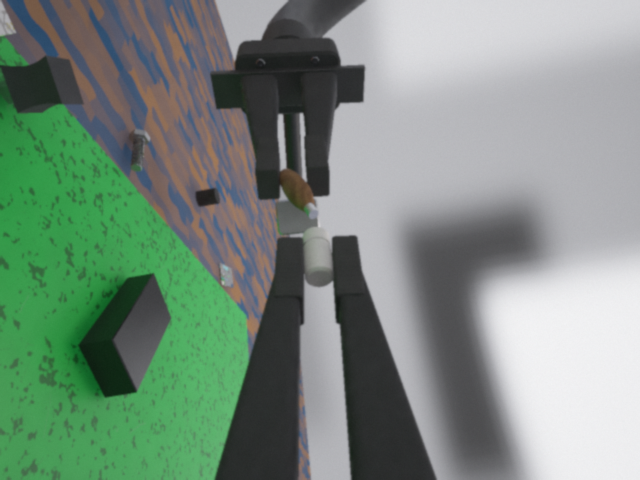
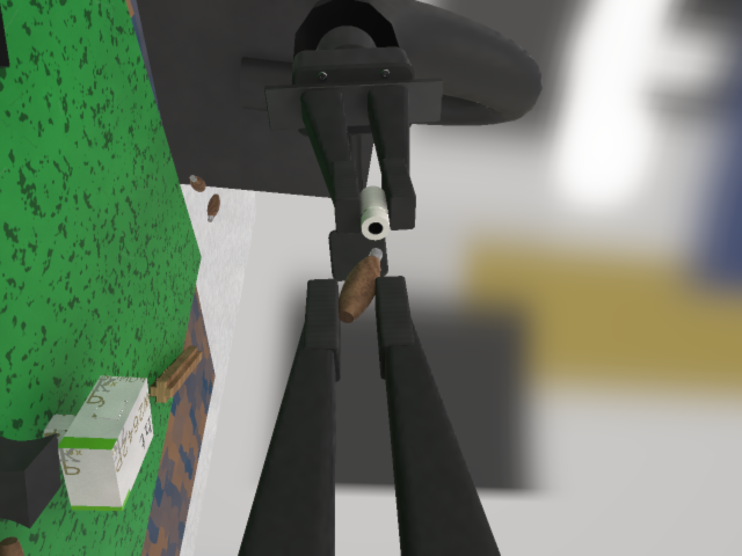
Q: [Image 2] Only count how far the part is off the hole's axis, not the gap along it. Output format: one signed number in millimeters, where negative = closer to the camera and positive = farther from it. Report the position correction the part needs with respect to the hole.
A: -4.2
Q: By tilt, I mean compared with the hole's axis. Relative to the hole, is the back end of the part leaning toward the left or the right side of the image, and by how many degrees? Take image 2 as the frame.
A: Toward the left side, 20 degrees
